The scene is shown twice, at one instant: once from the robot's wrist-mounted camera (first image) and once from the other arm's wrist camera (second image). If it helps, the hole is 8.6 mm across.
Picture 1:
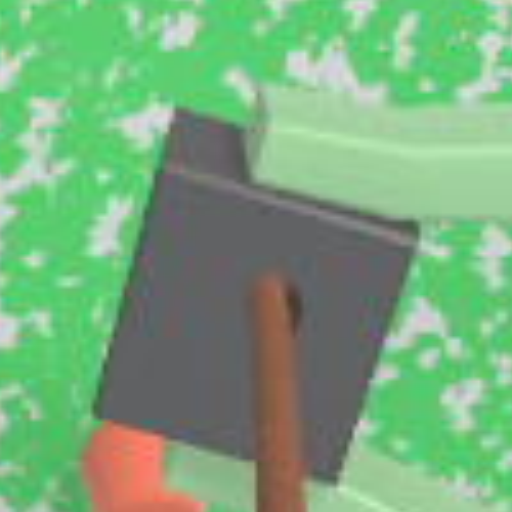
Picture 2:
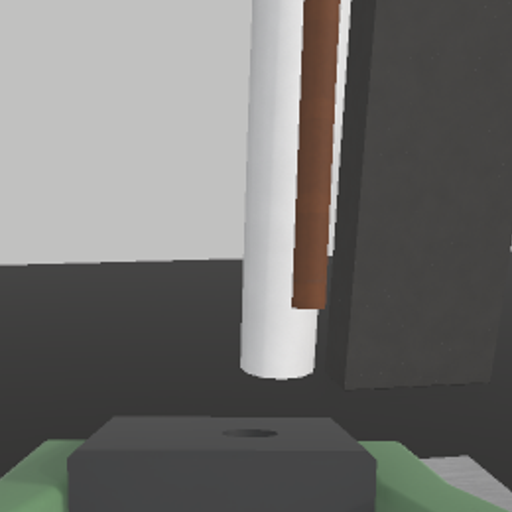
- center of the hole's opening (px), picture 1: x=273, y=309
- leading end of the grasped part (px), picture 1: x=267, y=291
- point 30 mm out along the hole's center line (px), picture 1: x=265, y=387
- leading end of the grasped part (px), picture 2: x=308, y=308
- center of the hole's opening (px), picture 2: x=249, y=433
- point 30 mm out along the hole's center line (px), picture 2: x=252, y=225
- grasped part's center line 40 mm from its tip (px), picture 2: x=321, y=12
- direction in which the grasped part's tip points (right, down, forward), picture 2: [-0.01, 0.98, 0.21]
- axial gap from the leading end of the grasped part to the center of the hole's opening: 18 mm
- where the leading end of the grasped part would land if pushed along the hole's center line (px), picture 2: x=305, y=431
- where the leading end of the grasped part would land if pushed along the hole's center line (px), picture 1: x=272, y=248
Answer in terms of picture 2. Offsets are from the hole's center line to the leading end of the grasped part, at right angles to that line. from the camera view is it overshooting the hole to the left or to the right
to the right
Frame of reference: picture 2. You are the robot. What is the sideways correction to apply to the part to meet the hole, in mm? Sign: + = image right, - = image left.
-8 mm
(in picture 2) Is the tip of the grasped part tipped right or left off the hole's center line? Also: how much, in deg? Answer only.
left, 1°
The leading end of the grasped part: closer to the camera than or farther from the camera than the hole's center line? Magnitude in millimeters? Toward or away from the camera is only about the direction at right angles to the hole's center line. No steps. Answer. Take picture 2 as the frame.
farther, 3 mm
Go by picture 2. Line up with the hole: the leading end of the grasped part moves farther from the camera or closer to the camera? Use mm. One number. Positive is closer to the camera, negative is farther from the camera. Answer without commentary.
3
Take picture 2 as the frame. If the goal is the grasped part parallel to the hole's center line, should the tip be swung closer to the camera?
yes
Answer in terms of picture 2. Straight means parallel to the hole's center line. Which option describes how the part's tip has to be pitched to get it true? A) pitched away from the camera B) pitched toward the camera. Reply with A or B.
B
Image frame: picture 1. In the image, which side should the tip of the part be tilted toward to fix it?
Right
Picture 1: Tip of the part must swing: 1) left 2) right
2
